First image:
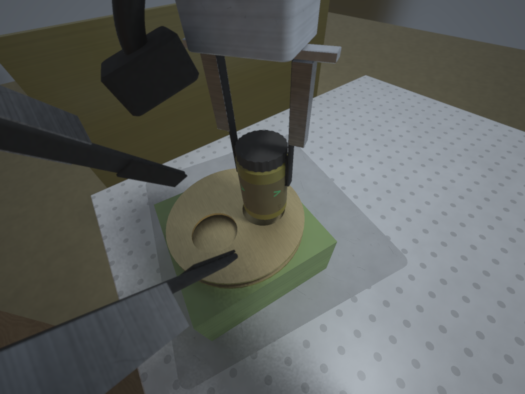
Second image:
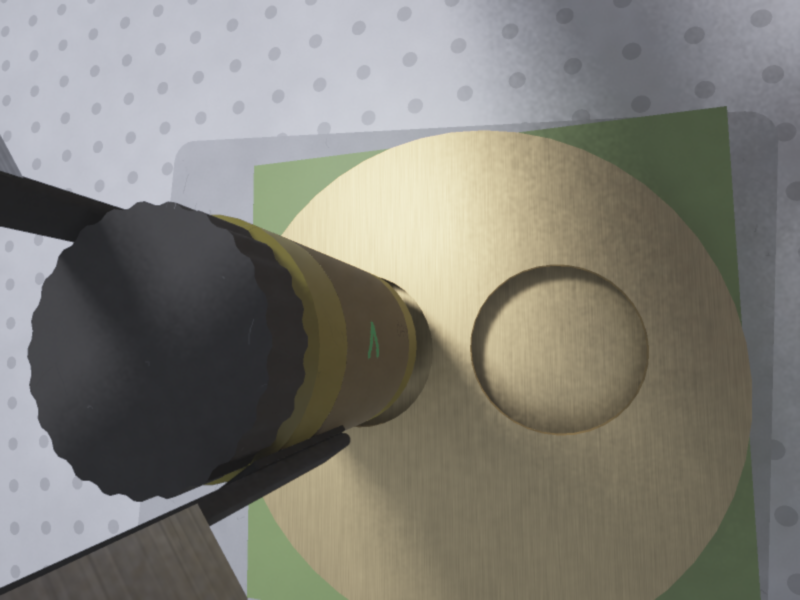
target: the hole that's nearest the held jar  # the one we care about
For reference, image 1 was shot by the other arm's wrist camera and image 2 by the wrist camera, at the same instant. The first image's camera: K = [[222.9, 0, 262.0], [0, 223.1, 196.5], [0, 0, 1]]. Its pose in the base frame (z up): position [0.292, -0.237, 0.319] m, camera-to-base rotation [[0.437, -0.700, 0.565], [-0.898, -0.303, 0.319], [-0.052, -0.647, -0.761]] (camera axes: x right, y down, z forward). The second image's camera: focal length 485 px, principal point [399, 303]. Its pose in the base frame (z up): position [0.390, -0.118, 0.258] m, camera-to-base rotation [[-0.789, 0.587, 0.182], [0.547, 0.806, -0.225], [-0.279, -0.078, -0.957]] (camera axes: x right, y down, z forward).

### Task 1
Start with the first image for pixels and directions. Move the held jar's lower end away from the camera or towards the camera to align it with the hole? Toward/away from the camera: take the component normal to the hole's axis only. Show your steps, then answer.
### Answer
The first image: leading end at [265, 203], hole at [263, 207]
The second image: leading end at [342, 345], hole at [358, 349]
Let g be the gap along the axis, d the offset away from the first image's camera, and s the offset to the right in the first image
s ≈ 2.4 mm
In the first image it looks 5.6 mm out along the axis: 0.61 g + 0.79 d - 0.01 s = 5.6
In the second image it looks -1.8 mm across the axis (down is positive): 0.88 d - 0.48 s = -1.8
Solving: g = 10.2 mm, d = -0.7 mm
Answer: Away
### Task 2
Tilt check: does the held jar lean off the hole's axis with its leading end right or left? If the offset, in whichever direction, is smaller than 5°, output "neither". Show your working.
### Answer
Leading end at [265, 203]
50 mm back along its center line: [263, 173]
If it were straight, that would be at [263, 173]
The difference has a component of 0.0 px left
At about 0.94 px/mm, that's 0.0 / 0.94 = 0.0 mm
Its back end leans asin(0.0 / 50) = 0° that way
Answer: neither
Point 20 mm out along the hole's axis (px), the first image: [262, 197]
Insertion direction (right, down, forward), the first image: [0.05, 0.65, 0.76]
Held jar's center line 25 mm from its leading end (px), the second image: [309, 345]
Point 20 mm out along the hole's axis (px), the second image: [335, 350]
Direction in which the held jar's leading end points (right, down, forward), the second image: [0.28, 0.08, 0.96]
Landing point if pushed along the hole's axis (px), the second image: [353, 345]
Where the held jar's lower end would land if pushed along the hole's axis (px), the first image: [265, 207]
